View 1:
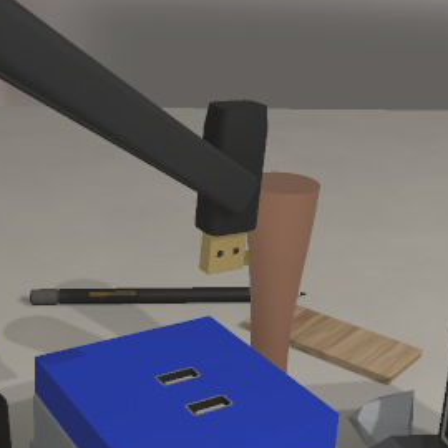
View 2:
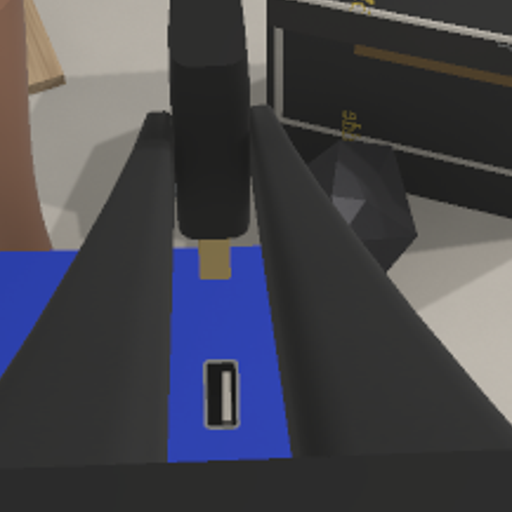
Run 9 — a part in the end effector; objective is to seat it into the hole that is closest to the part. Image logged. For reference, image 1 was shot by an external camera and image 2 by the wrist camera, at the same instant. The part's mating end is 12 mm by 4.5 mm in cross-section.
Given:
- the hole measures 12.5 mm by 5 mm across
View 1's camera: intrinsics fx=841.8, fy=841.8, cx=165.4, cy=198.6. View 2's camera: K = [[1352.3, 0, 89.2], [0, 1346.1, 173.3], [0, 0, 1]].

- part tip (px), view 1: x=221, y=268
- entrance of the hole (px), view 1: x=209, y=404
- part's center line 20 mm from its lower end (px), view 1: x=228, y=199
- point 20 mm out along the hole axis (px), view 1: x=212, y=343
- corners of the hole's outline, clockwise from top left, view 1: x=186, y=405, x=222, y=395, x=231, y=403, x=195, y=414
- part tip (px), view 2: x=213, y=247
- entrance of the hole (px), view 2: x=221, y=393
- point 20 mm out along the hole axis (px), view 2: x=217, y=334
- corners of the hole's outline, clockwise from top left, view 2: x=206, y=362, x=235, y=362, x=236, y=426, x=207, y=426
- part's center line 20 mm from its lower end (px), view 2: x=211, y=161
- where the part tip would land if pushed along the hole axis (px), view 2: x=222, y=387
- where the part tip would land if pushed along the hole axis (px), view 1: x=212, y=404
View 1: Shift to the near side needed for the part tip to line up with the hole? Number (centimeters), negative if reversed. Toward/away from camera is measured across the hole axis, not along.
+0.1
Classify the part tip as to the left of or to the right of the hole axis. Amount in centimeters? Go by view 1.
right, 0.1 cm
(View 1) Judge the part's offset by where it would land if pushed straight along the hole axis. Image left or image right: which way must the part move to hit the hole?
Image left
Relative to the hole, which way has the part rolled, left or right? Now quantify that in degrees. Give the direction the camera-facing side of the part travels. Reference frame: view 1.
right, 2 degrees
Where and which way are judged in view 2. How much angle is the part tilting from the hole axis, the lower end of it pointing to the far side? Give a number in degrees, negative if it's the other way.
-2
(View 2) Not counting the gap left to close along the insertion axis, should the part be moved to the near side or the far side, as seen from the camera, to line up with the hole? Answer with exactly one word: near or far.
near
